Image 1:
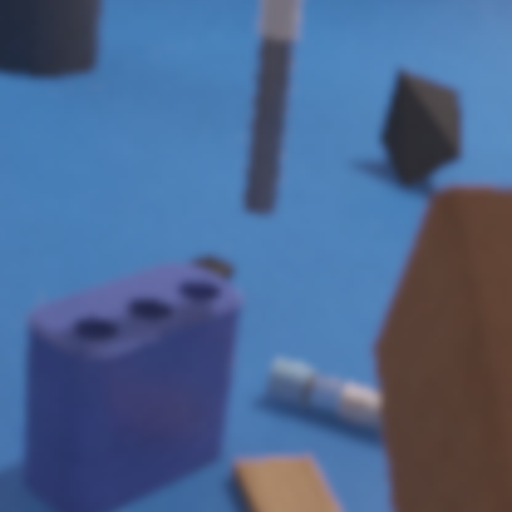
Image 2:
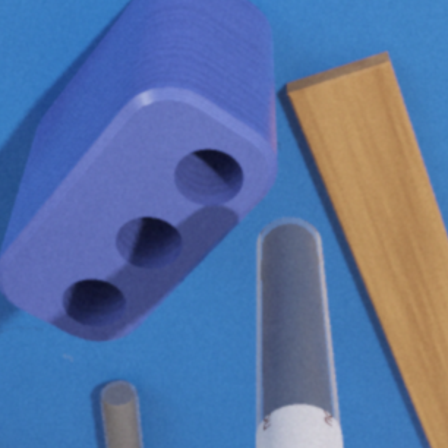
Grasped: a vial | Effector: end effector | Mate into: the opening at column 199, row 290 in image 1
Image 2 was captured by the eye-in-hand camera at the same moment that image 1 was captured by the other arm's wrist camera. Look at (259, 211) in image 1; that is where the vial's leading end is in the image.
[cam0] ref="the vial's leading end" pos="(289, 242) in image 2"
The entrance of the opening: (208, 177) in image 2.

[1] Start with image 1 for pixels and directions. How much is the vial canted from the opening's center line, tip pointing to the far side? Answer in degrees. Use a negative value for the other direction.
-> -8.2
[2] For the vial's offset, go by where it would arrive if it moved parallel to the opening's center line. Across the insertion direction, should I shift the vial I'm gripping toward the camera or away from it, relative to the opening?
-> I should shift it toward the camera.
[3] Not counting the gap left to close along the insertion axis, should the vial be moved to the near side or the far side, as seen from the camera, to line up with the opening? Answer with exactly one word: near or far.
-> near
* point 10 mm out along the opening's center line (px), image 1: (202, 257)
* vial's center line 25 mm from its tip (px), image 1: (269, 120)
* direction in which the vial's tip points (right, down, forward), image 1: [-0.07, 0.95, 0.29]
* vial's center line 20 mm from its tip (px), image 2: (292, 311)
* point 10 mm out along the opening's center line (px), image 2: (207, 210)
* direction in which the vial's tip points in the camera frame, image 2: [-0.02, -0.49, 0.87]
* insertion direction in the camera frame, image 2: [-0.03, -0.61, 0.79]
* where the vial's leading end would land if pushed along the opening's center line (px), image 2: (284, 159)
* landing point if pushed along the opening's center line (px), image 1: (249, 290)
